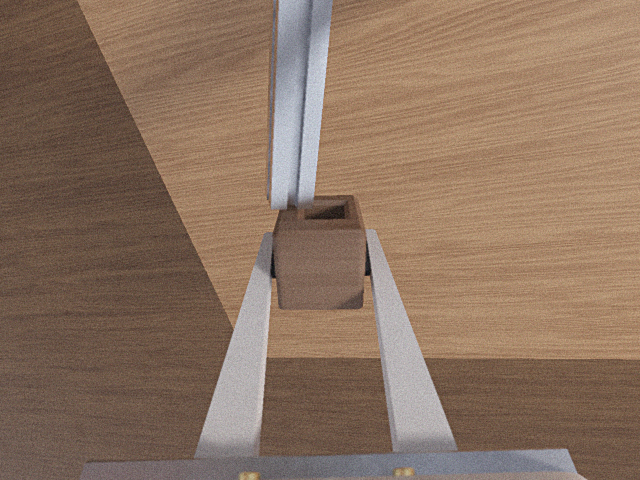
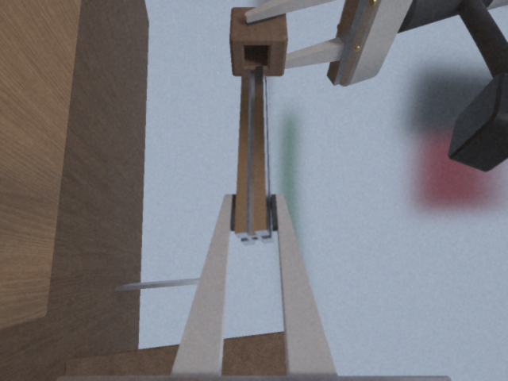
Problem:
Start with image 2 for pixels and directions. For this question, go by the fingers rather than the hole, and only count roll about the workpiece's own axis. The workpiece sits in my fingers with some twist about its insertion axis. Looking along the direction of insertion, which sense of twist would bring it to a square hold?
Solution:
Clockwise
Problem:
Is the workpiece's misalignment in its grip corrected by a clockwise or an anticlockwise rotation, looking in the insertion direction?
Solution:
Clockwise
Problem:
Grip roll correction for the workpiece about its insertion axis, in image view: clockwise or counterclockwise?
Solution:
clockwise
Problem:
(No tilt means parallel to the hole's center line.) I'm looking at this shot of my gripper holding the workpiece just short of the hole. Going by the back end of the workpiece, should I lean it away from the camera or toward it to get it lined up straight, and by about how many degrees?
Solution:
Away from the camera, 7°
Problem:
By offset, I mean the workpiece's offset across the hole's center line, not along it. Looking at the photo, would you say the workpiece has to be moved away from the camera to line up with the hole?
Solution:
No
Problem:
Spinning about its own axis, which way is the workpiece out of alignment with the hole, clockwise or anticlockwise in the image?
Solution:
It's out anticlockwise.
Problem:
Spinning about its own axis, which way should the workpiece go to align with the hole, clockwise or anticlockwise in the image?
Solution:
It should go clockwise.
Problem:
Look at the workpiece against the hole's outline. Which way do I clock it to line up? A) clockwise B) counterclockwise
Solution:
A
